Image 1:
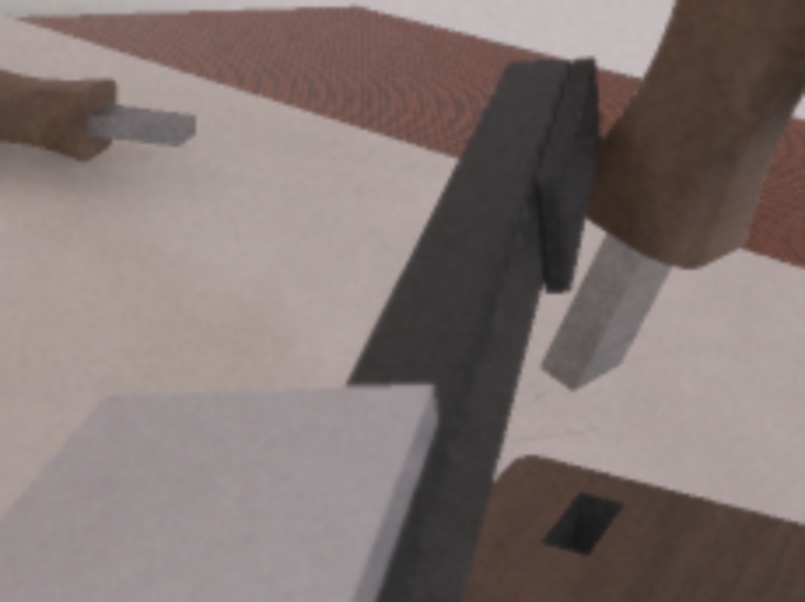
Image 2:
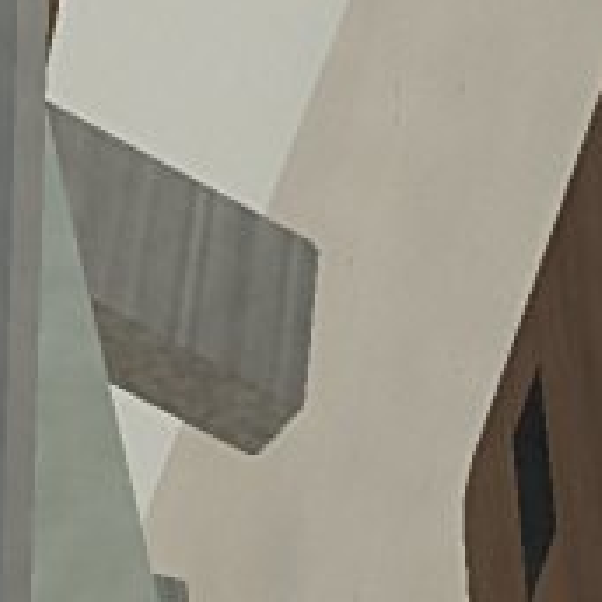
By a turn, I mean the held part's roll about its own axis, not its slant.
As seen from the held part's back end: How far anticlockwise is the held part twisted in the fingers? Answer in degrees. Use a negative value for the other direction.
-24

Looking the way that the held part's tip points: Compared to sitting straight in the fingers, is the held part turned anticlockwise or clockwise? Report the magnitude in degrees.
24° clockwise
